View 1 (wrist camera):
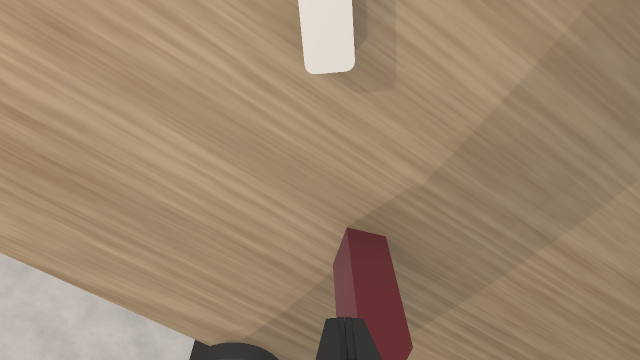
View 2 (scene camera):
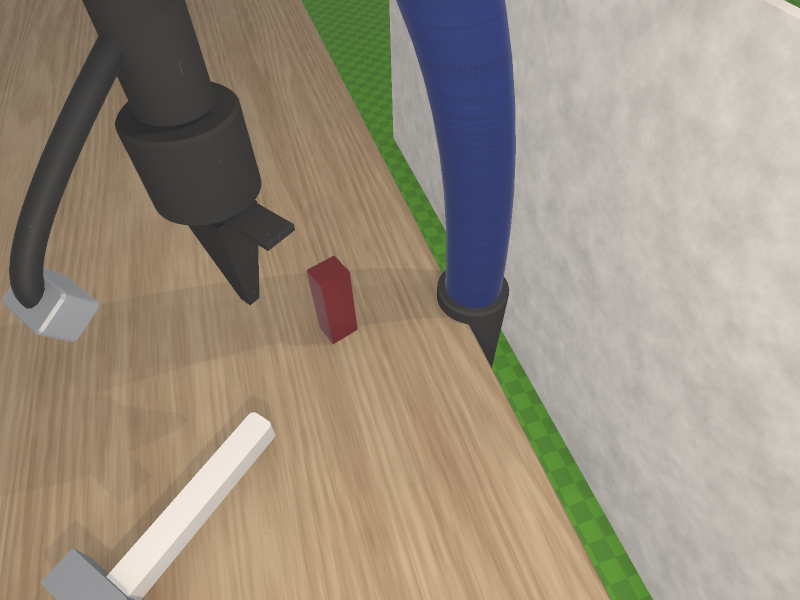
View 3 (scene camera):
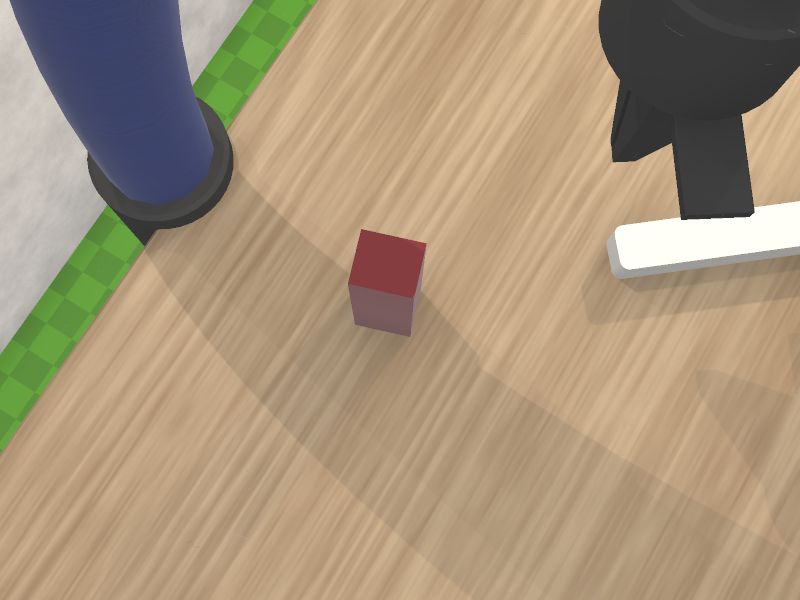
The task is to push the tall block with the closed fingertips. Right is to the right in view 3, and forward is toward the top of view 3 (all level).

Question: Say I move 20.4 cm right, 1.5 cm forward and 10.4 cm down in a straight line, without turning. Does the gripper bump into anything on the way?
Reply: No.
